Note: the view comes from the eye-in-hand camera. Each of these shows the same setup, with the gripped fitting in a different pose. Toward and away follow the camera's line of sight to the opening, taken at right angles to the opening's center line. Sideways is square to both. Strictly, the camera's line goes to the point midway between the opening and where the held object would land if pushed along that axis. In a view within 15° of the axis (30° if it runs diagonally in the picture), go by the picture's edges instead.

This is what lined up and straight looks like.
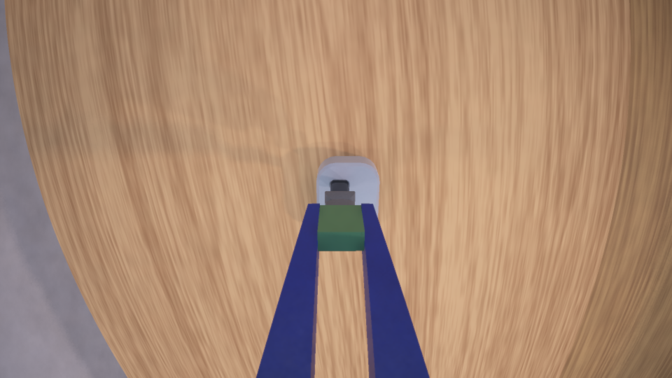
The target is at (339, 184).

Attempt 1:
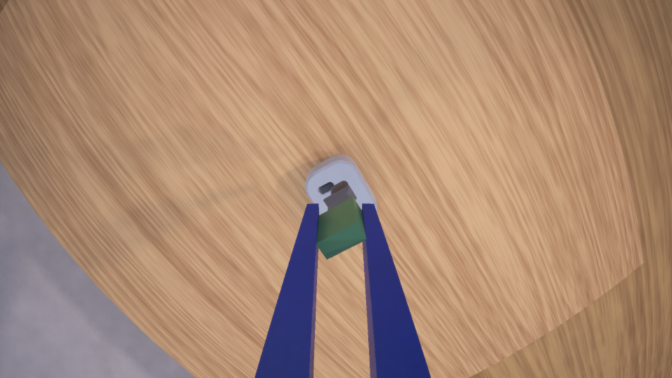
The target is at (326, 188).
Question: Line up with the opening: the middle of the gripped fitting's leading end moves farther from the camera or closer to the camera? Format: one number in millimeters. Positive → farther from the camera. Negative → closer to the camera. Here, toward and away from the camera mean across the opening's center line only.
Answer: +9.8
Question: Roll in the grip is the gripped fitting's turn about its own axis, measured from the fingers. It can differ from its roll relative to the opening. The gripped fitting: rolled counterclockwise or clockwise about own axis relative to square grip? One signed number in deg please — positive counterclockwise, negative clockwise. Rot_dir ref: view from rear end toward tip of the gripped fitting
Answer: +30.7
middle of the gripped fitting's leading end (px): (339, 185)
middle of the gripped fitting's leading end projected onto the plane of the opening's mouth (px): (339, 172)
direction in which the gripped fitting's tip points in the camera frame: [0.00, -0.37, 0.93]

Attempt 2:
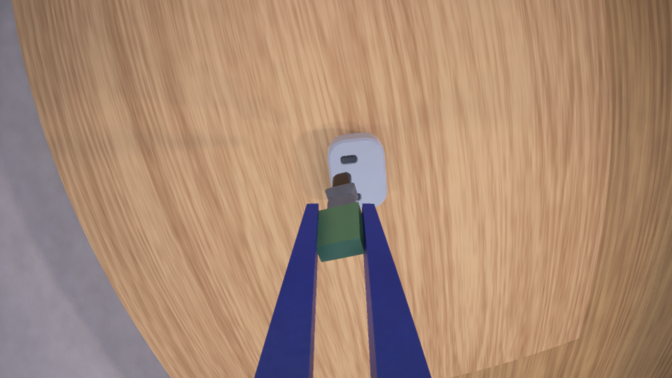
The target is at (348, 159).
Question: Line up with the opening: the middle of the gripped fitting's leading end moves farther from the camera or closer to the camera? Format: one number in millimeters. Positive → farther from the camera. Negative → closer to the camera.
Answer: -0.1
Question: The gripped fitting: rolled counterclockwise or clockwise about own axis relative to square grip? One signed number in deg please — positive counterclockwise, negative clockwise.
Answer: +16.2
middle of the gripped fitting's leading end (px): (342, 175)
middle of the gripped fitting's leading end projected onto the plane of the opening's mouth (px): (341, 160)
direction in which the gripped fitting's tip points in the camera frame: [0.03, -0.52, 0.86]

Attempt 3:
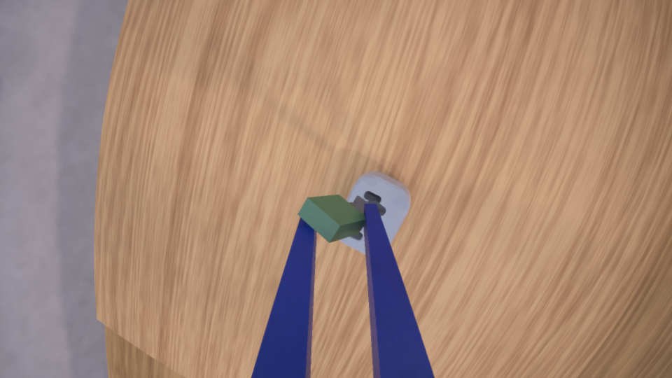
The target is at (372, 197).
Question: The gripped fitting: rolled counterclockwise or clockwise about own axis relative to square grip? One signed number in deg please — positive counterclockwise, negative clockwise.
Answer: -34.1
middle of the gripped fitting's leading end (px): (379, 207)
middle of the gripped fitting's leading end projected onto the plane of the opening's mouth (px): (382, 201)
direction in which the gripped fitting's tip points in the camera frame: [0.50, -0.04, 0.86]

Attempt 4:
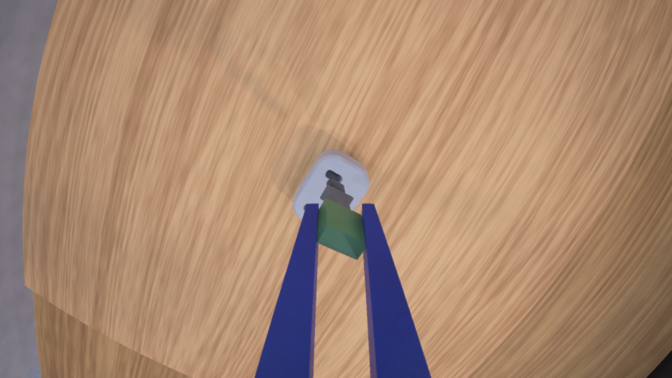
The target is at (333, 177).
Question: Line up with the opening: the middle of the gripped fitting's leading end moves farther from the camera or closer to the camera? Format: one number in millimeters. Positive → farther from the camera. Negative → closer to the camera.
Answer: +1.2
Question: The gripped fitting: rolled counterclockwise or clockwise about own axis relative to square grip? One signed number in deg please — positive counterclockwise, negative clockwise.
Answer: -28.8
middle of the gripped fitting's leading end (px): (335, 183)
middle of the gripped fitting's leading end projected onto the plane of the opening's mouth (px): (335, 174)
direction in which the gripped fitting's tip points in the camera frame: [-0.05, -0.40, 0.92]

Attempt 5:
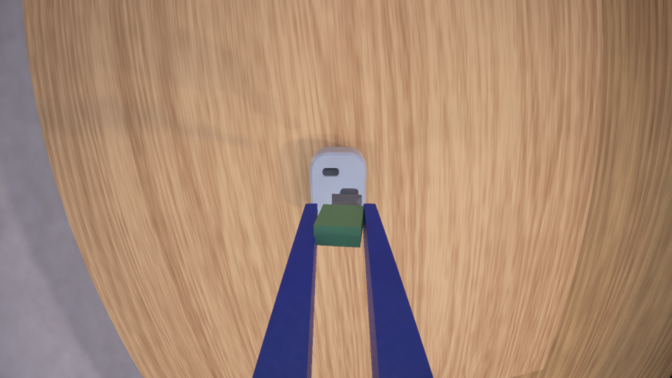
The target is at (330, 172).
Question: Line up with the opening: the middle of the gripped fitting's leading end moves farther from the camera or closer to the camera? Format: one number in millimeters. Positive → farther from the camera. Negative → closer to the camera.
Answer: -1.9
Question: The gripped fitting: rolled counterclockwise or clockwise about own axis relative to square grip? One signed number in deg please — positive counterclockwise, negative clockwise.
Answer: -0.3
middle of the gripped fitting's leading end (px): (349, 191)
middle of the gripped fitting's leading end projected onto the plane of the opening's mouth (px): (348, 175)
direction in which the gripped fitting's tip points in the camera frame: [0.12, -0.28, 0.95]

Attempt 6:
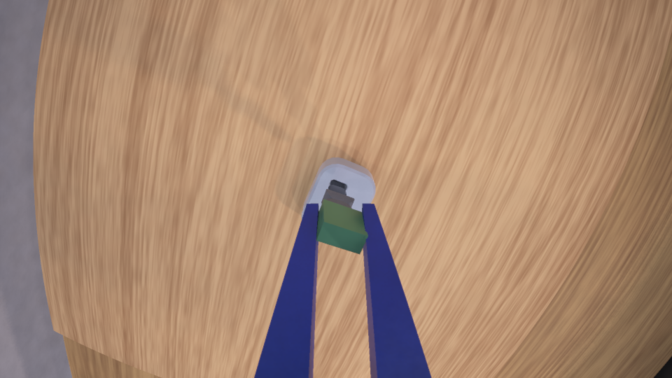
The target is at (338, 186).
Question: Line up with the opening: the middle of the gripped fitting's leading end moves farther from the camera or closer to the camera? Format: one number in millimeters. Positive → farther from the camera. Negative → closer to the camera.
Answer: +1.5
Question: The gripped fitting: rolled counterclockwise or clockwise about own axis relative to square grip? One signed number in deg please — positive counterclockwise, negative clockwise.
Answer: -20.6
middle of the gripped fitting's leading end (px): (336, 189)
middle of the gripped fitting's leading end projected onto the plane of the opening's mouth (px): (336, 183)
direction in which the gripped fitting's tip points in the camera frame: [-0.04, -0.31, 0.95]
